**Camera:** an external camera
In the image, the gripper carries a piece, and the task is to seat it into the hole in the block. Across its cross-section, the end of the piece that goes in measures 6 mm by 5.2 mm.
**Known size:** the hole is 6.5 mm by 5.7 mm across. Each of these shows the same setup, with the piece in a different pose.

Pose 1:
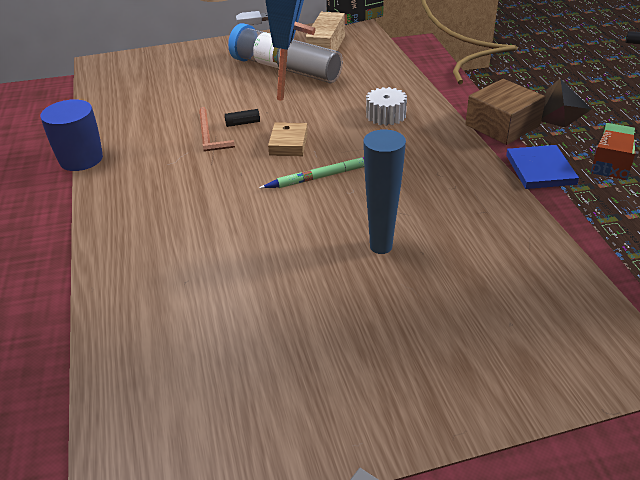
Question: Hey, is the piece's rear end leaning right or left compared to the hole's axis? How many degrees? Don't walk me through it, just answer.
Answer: right, 8°
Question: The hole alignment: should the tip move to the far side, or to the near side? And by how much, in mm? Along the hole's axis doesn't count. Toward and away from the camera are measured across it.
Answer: near side, 0.5 mm
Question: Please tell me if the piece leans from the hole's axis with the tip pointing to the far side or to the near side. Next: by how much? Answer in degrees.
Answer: far side, 4°
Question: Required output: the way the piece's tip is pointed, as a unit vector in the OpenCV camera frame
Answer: [-0.11, 0.73, 0.68]

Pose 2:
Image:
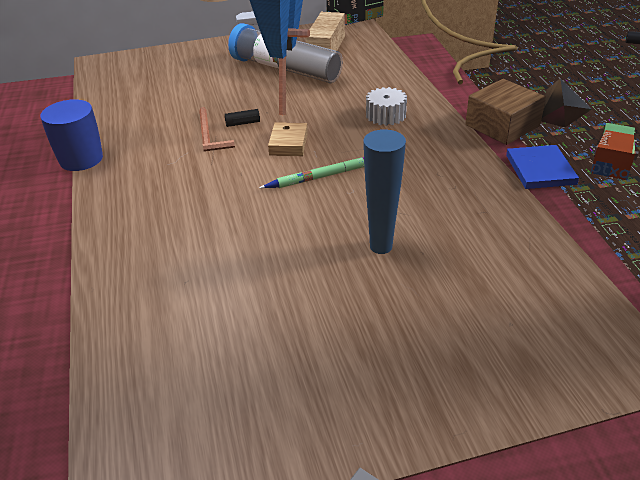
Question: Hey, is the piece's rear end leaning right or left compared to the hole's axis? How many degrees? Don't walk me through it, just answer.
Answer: right, 5°
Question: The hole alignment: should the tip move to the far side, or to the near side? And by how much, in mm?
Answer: near side, 0.4 mm
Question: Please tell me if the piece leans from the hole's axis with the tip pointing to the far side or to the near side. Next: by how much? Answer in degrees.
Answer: near side, 20°
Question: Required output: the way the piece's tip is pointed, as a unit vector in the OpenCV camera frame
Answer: [-0.02, 0.94, 0.34]

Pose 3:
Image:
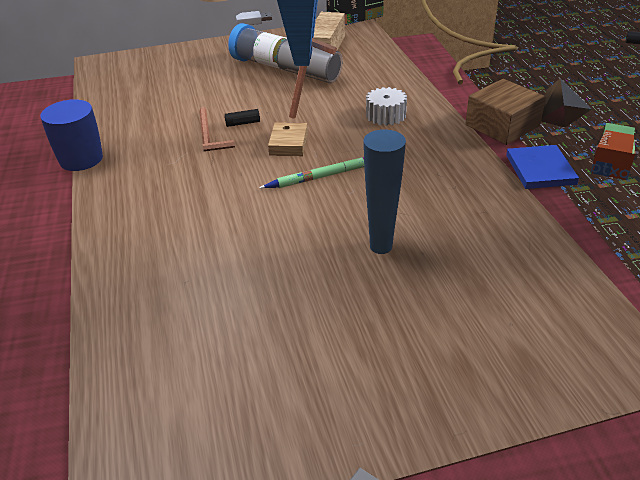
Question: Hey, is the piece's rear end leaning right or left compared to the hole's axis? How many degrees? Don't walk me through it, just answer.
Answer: right, 15°
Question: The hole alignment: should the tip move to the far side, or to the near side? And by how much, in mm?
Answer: far side, 2.0 mm
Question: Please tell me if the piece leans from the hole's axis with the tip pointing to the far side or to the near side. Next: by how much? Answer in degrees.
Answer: near side, 4°
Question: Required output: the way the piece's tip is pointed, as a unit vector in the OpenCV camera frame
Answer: [-0.22, 0.80, 0.56]

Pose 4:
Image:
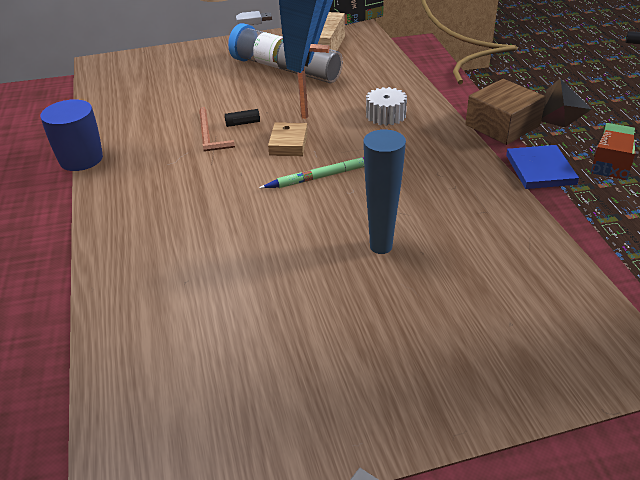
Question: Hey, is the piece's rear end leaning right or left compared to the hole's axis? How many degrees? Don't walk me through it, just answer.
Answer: left, 1°
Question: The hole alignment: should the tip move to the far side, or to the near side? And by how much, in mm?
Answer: far side, 2.3 mm
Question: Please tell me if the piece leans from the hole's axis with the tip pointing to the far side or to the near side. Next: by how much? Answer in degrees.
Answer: far side, 7°
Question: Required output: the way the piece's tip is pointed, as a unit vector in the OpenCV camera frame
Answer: [0.05, 0.68, 0.73]

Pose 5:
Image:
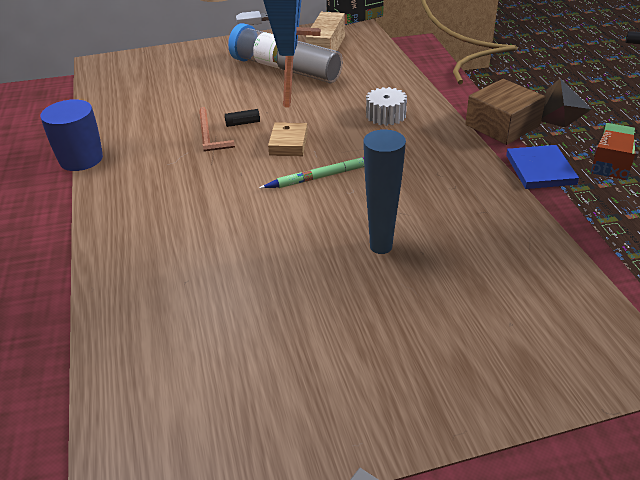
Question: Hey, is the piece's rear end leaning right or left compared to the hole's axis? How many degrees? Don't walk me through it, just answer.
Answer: right, 6°
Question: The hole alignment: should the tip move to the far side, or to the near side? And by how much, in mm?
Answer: near side, 5.5 mm
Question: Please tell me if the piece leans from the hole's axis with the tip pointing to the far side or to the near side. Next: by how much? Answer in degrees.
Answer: far side, 1°
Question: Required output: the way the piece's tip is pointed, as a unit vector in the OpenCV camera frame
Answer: [-0.08, 0.75, 0.65]

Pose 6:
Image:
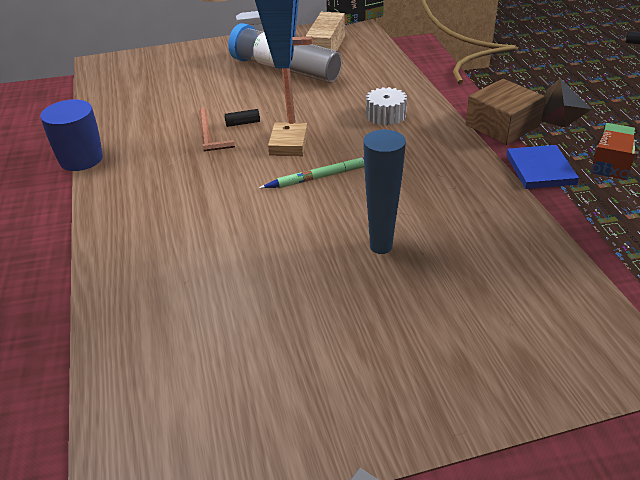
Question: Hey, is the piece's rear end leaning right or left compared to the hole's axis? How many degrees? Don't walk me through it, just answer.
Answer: left, 2°
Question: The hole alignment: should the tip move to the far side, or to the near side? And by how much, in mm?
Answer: far side, 11.3 mm
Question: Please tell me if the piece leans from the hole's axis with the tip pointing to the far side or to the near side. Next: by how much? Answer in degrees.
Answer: near side, 10°
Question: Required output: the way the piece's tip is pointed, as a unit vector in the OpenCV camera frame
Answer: [0.08, 0.86, 0.50]

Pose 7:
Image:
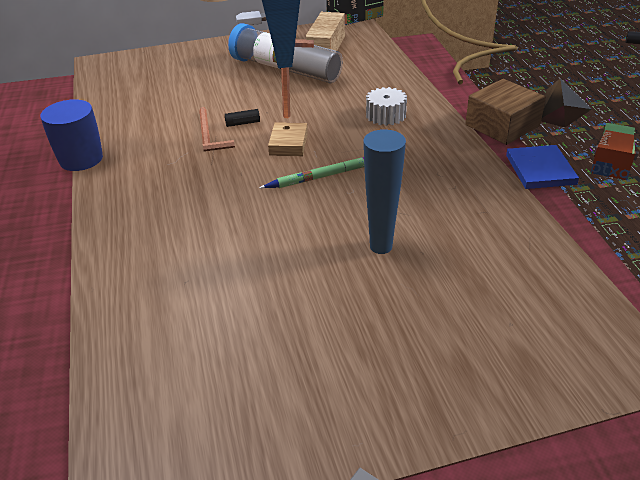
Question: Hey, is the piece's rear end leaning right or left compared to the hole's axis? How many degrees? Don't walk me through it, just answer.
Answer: right, 2°
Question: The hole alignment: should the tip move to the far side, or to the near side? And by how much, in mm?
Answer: near side, 4.4 mm
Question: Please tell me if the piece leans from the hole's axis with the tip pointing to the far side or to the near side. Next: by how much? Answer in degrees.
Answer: far side, 1°
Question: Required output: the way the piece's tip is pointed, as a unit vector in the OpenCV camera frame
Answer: [0.00, 0.76, 0.65]

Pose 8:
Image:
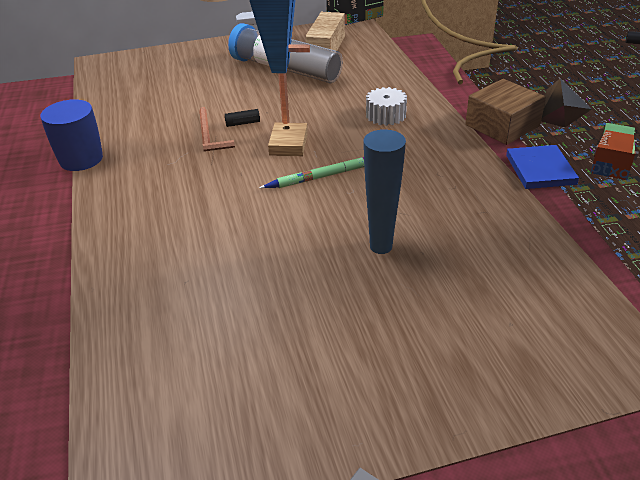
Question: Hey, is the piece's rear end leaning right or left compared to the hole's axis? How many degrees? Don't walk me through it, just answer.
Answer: 0°
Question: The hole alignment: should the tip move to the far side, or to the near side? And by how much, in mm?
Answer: 0.0 mm
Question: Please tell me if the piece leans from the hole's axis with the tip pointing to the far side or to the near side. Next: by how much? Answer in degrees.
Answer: 0°
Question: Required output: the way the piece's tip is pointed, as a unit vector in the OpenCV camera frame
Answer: [0.03, 0.76, 0.64]
